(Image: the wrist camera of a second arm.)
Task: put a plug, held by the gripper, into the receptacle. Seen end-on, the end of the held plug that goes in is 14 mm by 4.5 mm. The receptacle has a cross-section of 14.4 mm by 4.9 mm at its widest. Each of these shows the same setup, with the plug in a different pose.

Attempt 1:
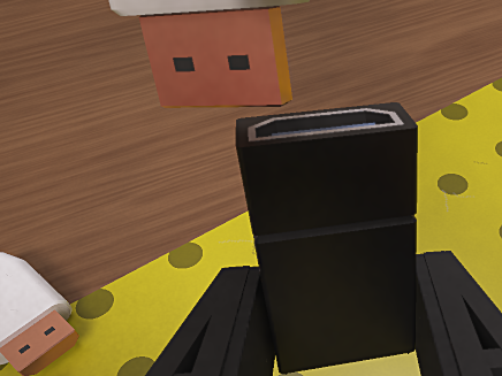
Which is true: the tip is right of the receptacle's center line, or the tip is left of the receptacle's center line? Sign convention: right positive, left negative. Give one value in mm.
-9
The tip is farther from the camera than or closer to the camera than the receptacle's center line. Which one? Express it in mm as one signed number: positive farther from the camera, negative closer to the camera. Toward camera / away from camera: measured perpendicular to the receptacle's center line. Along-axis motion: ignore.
+3
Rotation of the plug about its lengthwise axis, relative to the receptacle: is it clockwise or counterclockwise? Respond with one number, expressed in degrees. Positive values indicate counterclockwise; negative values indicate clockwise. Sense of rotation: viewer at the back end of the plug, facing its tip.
-27
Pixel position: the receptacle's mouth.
x=323, y=122

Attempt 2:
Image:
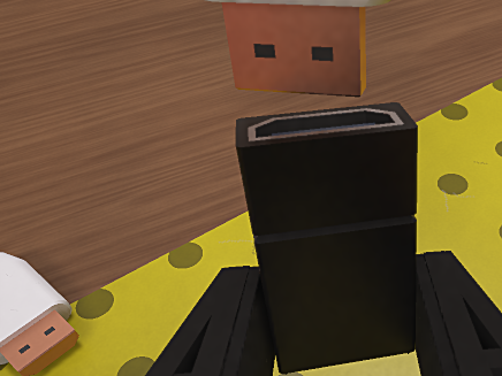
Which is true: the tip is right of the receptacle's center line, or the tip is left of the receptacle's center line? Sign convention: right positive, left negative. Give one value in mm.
-2
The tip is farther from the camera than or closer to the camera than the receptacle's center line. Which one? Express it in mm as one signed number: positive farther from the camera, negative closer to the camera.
+5
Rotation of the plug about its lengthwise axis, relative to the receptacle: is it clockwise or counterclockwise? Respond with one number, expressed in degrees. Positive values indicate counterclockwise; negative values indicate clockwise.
-23
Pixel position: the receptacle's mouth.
x=323, y=122

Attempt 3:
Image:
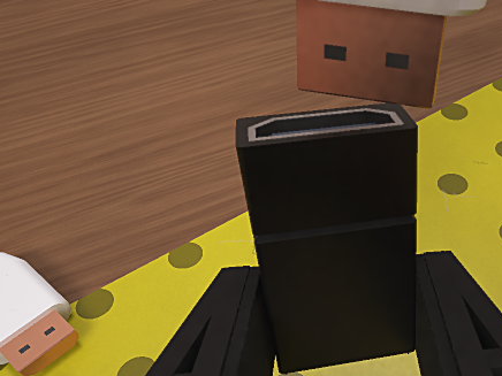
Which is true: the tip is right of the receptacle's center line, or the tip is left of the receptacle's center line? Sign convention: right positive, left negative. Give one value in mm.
+5
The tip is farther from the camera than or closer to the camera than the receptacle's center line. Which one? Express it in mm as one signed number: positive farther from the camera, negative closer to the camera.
+1
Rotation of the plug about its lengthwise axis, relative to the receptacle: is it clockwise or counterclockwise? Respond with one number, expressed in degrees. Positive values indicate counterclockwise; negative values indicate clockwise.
-24
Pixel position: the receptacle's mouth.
x=323, y=122

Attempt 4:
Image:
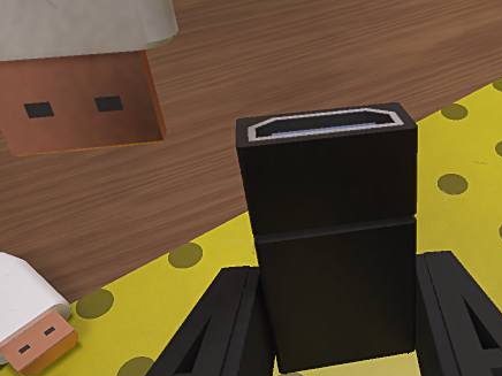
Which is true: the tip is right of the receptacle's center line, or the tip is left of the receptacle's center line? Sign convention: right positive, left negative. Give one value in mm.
-23
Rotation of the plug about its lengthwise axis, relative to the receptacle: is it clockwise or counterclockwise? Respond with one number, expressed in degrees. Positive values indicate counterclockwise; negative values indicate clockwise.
-1
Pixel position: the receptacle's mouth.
x=323, y=122

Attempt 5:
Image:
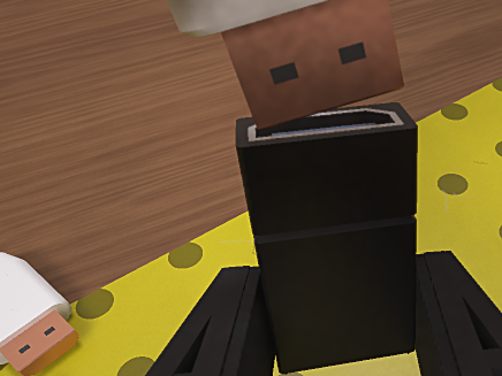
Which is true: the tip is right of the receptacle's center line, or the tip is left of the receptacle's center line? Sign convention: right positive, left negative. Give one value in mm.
+1
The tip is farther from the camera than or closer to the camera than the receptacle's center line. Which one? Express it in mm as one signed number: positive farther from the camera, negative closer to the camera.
-5
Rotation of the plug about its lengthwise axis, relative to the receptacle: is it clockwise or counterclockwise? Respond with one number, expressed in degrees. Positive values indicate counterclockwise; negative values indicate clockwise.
-2
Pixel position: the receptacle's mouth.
x=323, y=122

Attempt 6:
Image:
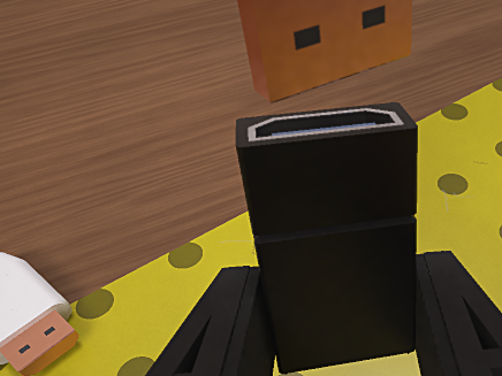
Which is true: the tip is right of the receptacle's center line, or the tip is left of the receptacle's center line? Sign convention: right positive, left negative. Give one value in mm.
+1
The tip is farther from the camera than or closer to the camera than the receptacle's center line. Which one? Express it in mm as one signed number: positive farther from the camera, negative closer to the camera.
-8
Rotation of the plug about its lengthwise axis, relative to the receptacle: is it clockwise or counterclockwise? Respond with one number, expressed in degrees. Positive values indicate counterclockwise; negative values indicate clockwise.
+23
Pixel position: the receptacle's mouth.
x=323, y=122

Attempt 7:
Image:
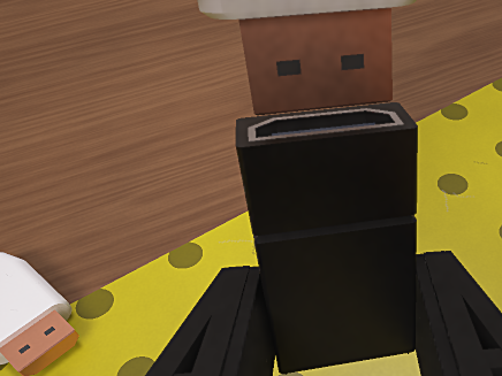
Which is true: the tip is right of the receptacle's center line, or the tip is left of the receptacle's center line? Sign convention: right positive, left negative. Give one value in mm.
0
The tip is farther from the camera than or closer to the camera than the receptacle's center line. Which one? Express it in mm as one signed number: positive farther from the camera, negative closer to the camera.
0
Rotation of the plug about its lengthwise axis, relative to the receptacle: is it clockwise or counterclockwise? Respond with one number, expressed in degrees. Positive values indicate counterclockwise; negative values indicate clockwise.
0
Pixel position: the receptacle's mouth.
x=323, y=122

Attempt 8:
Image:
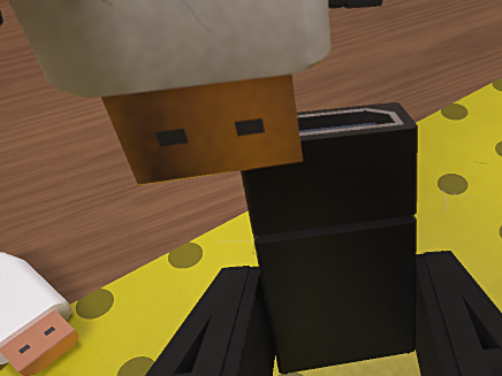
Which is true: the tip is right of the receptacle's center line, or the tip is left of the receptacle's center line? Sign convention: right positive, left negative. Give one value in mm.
-10
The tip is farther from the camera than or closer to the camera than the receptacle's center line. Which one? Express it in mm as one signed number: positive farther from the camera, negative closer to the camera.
-9
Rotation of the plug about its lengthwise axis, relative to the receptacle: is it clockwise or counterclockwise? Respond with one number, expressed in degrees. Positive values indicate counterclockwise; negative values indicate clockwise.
+1
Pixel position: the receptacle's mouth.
x=323, y=122
